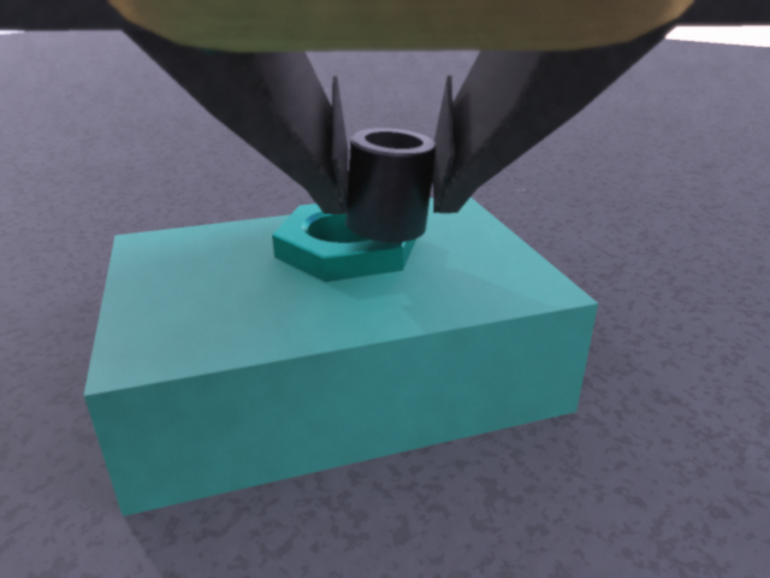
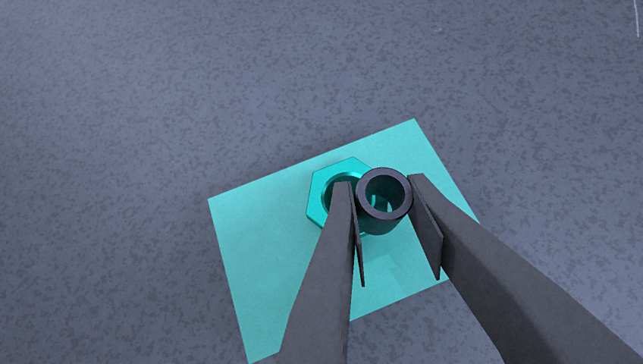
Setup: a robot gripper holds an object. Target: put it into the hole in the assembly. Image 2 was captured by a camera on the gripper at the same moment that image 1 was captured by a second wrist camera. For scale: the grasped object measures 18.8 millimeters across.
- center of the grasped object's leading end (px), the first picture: (386, 224)
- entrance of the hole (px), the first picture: (346, 224)
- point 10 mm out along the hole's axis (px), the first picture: (345, 185)
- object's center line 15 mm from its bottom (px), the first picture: (391, 162)
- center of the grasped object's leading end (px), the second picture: (375, 211)
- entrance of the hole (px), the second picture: (347, 196)
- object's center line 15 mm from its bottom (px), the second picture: (382, 198)
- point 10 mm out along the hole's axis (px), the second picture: (347, 187)
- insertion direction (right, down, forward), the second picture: [0.09, 0.38, 0.92]
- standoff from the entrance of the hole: 3.4 mm
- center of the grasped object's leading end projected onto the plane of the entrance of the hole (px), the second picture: (374, 213)
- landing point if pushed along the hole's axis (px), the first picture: (386, 237)
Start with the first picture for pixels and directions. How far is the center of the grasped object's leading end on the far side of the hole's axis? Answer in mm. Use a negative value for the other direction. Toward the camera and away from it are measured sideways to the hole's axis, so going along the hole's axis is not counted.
-8.5
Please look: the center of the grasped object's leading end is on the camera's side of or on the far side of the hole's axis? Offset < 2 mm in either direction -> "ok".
camera's side
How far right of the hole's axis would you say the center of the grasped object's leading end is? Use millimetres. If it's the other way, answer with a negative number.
+9.4
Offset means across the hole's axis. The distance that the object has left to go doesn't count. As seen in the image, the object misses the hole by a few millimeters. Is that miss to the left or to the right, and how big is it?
To the right, 9.4 mm
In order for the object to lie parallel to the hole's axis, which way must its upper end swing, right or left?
left
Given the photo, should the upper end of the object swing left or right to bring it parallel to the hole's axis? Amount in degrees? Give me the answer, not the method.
left, 5 degrees
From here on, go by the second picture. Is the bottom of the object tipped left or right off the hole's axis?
left
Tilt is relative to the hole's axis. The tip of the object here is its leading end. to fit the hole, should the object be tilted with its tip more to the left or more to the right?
right
